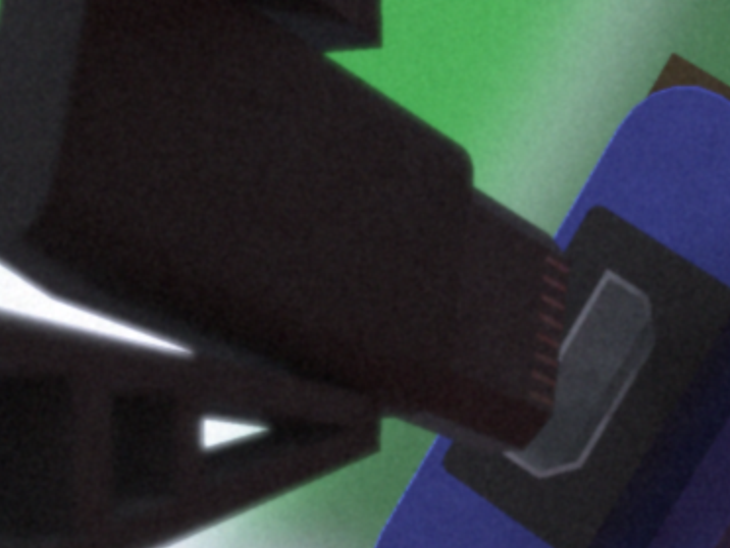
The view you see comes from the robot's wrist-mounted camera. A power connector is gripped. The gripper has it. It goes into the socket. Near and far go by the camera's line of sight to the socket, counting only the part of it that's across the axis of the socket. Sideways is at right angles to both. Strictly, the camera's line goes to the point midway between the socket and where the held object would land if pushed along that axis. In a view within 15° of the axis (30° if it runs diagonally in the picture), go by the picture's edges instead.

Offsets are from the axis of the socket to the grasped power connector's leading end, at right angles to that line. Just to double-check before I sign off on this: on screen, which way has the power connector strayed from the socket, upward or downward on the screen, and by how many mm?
Upward, 2.1 mm

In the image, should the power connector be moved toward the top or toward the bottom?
Bottom

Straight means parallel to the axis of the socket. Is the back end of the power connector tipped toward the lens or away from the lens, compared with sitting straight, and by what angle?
Away from the lens, 19°

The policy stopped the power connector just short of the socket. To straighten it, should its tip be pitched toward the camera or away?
Its tip should be pitched away from the camera.

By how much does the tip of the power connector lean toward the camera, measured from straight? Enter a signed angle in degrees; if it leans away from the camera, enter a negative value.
19°

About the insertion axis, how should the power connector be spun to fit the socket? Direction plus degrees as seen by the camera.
CW 33°

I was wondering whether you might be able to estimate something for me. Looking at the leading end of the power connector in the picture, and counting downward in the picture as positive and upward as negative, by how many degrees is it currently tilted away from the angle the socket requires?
+5°

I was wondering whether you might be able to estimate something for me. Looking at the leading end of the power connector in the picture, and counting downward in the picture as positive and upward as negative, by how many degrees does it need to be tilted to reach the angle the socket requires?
-5°

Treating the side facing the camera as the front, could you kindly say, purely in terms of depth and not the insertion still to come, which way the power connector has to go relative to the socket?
Toward the back

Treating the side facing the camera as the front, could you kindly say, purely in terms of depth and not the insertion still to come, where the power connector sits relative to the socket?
In front of it
